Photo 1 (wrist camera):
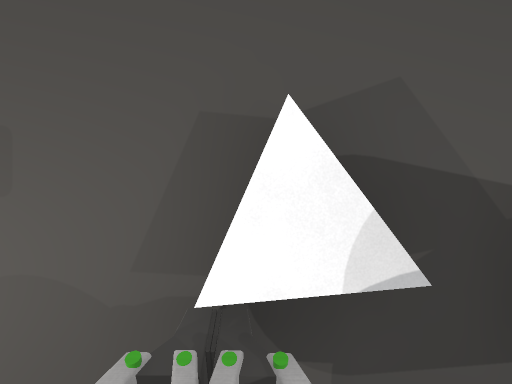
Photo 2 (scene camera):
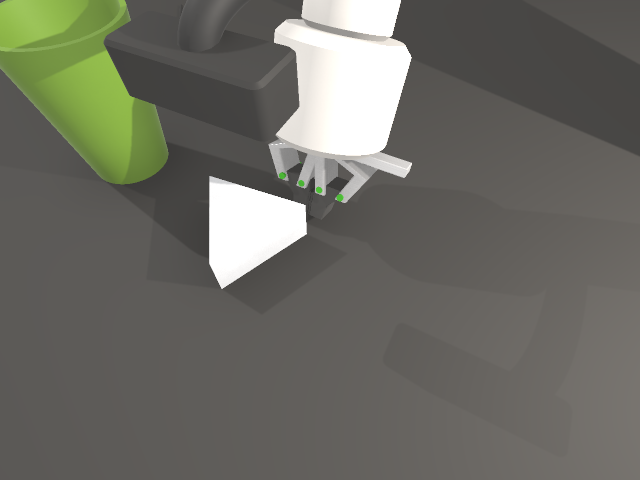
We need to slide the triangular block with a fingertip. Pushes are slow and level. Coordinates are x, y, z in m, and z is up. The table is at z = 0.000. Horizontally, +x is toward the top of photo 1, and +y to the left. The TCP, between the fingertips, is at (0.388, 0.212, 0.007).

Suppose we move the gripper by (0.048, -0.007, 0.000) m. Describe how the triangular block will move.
It slides, and turns clockwise by about 40° (seen from above).

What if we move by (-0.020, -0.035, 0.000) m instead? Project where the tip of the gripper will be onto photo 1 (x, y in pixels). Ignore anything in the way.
(309, 379)

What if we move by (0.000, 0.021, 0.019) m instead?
(145, 355)
